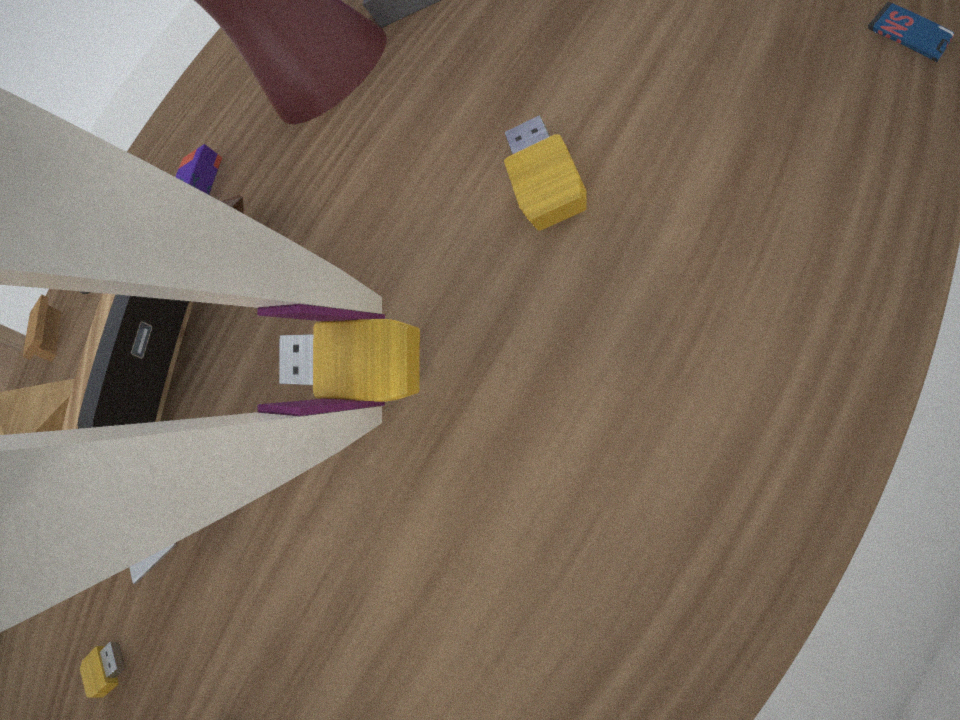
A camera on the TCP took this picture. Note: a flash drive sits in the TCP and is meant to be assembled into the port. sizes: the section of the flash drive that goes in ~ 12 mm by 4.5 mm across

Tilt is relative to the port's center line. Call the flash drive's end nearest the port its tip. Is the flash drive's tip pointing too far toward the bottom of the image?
No
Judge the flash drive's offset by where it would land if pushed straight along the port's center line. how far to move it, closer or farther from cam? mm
farther, 5.6 mm
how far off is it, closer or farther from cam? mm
closer, 5.6 mm
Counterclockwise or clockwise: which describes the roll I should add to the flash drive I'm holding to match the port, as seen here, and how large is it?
Clockwise, 19.8°.
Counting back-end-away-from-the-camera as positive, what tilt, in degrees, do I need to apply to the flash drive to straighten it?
-5.6 degrees
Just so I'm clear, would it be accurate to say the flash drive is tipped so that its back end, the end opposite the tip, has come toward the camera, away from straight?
No
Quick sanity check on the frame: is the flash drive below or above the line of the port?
Below
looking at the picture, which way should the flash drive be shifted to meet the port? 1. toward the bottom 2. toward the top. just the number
2
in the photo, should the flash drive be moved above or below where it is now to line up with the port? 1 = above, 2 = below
1
